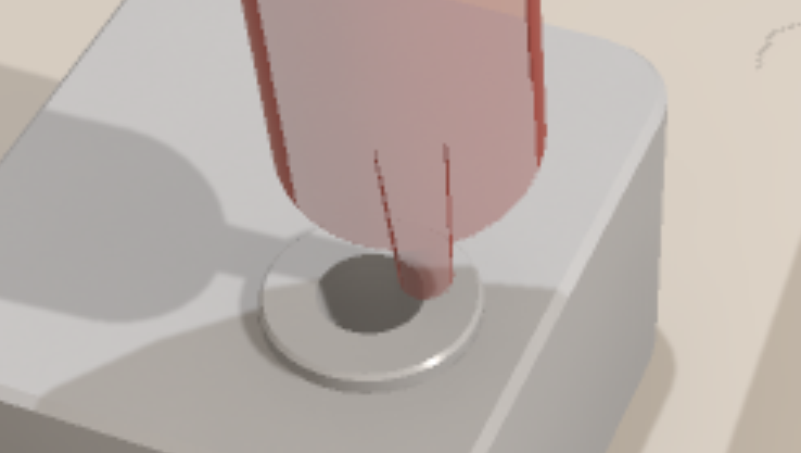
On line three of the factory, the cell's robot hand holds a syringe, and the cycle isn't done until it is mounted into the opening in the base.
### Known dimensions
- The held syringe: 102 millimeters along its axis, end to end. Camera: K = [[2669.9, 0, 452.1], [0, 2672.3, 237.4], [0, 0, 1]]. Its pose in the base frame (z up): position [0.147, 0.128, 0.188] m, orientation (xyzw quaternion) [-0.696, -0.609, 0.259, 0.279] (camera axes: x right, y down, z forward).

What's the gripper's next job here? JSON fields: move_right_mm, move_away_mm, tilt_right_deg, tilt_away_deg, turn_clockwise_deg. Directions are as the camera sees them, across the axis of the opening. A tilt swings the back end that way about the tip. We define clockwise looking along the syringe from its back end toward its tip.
{"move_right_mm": -4.6, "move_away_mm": -0.4, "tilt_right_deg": 3, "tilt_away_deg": 13, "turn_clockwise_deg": 0}
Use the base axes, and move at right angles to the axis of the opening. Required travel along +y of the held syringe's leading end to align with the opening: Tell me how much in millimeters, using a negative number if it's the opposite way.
-5
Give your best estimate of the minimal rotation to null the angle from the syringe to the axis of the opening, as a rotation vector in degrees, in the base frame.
[-4, -12, 0]
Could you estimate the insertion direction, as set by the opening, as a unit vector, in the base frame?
[0.00, 0.00, -1.00]
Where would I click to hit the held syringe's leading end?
(426, 276)
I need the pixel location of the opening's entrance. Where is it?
(370, 293)
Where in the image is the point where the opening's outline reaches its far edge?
(368, 254)
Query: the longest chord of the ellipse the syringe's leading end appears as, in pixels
55 px
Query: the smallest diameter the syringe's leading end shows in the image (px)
47 px
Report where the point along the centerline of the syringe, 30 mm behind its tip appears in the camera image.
(399, 58)
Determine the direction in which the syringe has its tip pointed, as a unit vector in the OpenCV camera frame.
[0.05, 0.53, 0.85]
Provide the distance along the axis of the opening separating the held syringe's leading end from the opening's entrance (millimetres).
1 mm
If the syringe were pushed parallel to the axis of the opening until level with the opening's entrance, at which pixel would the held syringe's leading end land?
(426, 287)
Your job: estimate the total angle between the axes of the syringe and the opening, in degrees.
13 deg
